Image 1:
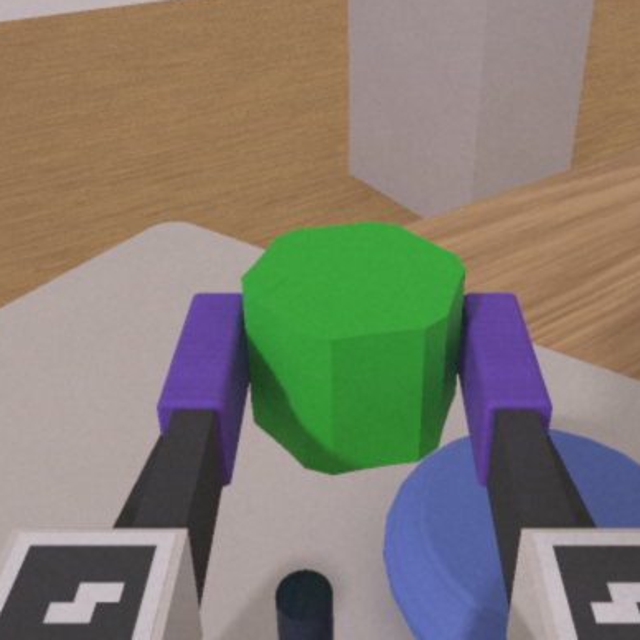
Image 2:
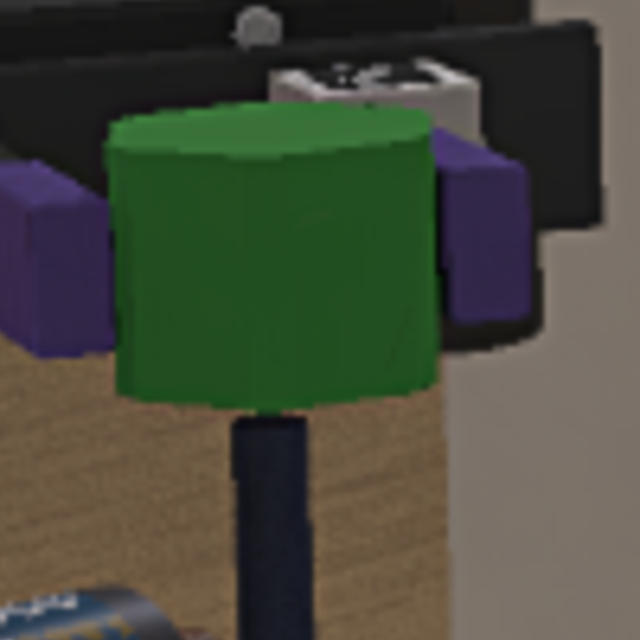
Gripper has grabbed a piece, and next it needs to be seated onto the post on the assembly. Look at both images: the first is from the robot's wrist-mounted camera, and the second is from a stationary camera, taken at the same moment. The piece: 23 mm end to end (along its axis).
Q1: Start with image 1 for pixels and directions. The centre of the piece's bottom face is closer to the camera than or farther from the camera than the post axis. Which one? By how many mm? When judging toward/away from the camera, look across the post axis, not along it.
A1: 27 mm farther
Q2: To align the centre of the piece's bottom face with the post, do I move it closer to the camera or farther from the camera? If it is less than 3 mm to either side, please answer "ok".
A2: Closer
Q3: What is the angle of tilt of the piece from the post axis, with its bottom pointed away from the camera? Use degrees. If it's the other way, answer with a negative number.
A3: 0.0
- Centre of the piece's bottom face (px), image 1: [354, 400]
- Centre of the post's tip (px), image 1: [304, 594]
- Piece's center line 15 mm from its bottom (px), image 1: [354, 321]
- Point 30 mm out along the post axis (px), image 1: [295, 419]
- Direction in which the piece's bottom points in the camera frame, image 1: [0.00, 0.88, 0.47]
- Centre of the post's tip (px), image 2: [269, 421]
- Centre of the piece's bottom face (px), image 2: [279, 378]
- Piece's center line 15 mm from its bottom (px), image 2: [273, 217]
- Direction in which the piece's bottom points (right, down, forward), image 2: [0.04, 0.97, 0.25]
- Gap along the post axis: 9 mm
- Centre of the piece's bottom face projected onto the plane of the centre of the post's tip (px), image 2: [282, 478]
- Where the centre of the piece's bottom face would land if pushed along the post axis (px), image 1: [354, 445]
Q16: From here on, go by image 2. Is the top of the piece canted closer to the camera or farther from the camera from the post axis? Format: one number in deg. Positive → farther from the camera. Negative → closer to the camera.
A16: 0.0
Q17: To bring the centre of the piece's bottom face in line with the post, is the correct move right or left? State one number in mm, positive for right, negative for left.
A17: -1
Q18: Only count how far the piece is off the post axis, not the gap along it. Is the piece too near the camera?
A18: Yes
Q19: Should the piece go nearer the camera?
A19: No
